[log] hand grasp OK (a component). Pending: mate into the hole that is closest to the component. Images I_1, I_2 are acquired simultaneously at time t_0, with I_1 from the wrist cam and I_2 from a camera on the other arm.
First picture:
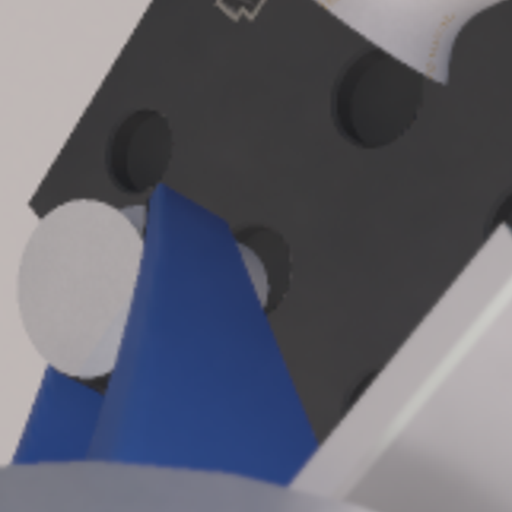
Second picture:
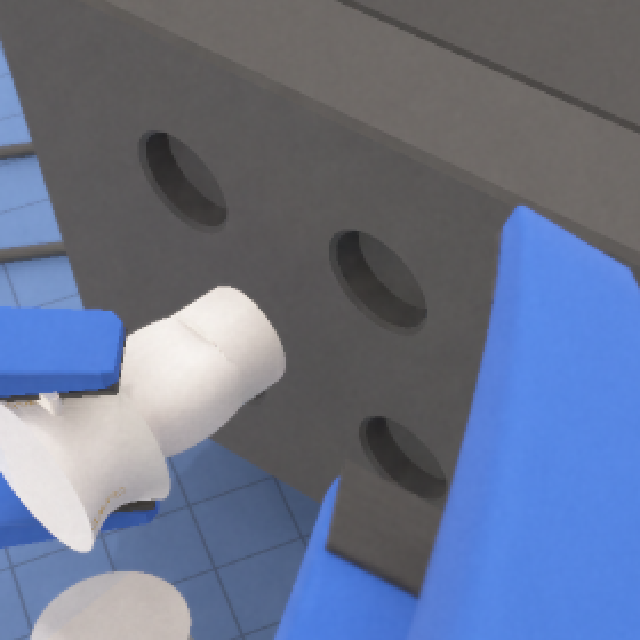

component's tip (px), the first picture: (230, 287)
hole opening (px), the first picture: (250, 270)
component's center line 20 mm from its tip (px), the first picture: (159, 288)
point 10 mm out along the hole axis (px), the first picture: (217, 265)
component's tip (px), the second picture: (250, 332)
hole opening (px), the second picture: (377, 283)
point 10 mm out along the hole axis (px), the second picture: (333, 321)
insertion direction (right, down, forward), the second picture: [0.57, -0.59, 0.56]
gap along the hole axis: 17.3 mm
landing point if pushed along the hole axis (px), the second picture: (328, 267)
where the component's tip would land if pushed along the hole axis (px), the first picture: (287, 295)
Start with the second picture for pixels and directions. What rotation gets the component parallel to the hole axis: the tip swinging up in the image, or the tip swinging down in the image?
up
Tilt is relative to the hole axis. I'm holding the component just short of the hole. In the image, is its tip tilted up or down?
Down
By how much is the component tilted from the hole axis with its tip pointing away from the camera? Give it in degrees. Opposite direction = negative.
-3.6
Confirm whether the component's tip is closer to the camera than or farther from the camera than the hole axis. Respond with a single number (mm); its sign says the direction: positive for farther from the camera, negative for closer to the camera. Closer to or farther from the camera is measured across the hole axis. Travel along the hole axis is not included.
7.9
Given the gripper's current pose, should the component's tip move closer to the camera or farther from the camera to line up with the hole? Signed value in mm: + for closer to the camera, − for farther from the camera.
7.9
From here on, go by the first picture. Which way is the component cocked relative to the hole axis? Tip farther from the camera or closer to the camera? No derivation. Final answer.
farther
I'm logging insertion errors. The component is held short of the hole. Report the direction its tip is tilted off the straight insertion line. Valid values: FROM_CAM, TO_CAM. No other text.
FROM_CAM
